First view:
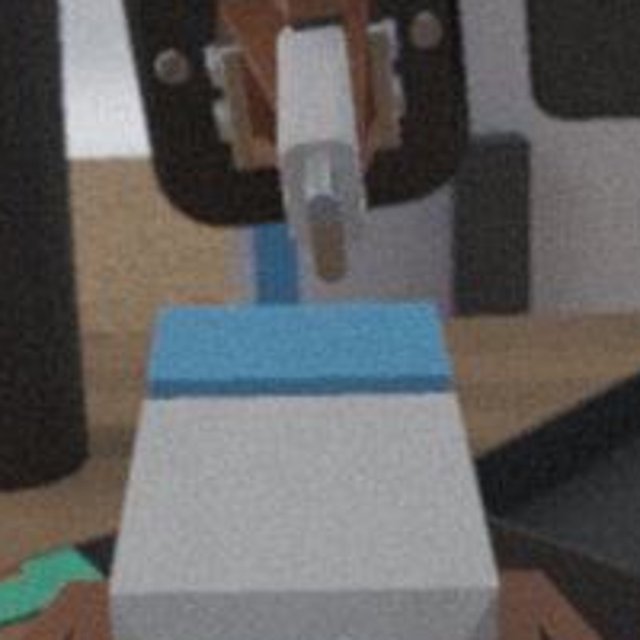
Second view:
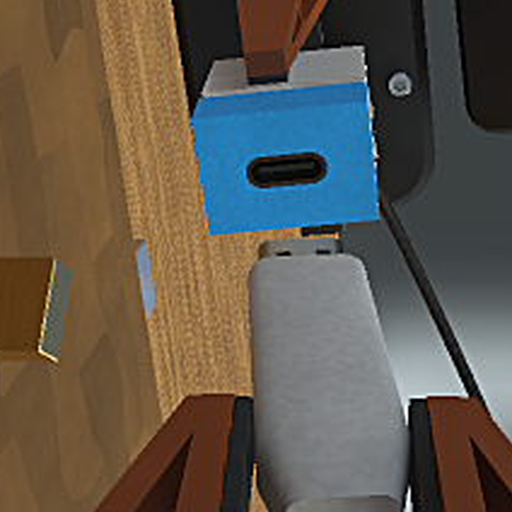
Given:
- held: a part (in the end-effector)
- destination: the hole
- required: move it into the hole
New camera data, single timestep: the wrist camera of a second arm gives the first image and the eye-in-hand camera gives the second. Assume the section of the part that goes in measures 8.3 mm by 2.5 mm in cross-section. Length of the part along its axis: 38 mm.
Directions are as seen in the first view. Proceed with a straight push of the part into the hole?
No. Swing the part's tail end 6° further from the camera, pivoting on its tip. Twist it 6° anticlockwise, as seen from its tail end. Shift the part 2.4 mm to the left and 2.9 mm further from the camera. Then slide it straight in.
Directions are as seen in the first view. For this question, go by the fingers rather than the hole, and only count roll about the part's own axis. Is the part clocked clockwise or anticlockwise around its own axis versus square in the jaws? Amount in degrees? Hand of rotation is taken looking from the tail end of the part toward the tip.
0°
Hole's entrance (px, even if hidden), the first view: [300, 466]
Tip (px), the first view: [326, 238]
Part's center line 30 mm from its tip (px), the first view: [315, 80]
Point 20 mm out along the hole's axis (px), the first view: [297, 311]
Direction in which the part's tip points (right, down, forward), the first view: [0.00, 0.48, -0.88]
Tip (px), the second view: [300, 249]
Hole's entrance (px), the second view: [286, 170]
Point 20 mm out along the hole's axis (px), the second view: [277, 245]
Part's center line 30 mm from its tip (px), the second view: [331, 448]
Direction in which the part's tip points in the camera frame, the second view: [-0.08, -0.31, 0.95]
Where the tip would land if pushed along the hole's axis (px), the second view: [308, 149]
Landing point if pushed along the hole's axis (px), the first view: [340, 422]
